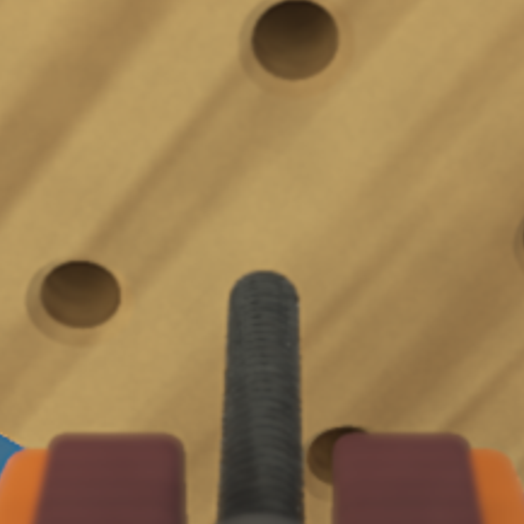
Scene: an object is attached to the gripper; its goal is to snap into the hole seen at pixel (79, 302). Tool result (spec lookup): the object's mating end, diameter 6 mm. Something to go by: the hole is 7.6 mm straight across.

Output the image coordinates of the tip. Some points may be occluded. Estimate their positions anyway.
(263, 298)
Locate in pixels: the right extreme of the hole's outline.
(120, 302)
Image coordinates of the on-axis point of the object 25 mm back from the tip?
(261, 491)
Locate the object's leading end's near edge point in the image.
(265, 268)
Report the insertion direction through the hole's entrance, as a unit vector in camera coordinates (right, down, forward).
[-0.04, -0.47, 0.88]
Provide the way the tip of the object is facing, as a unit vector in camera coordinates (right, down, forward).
[0.01, -0.47, 0.88]
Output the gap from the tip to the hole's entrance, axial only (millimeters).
12.0 mm
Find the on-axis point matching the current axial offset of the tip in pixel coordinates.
(70, 377)
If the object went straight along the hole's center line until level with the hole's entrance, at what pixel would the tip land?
(257, 227)
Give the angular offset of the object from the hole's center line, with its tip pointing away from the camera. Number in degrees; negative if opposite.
0.0
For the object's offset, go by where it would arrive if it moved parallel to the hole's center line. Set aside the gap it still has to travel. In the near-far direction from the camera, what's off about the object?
It's too near the camera.
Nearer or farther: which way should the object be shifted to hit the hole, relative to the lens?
Farther
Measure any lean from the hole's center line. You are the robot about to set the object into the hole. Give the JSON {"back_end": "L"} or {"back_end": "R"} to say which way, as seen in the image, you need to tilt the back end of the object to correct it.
{"back_end": "R"}
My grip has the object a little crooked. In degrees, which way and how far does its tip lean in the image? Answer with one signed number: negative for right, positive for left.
-3.0°
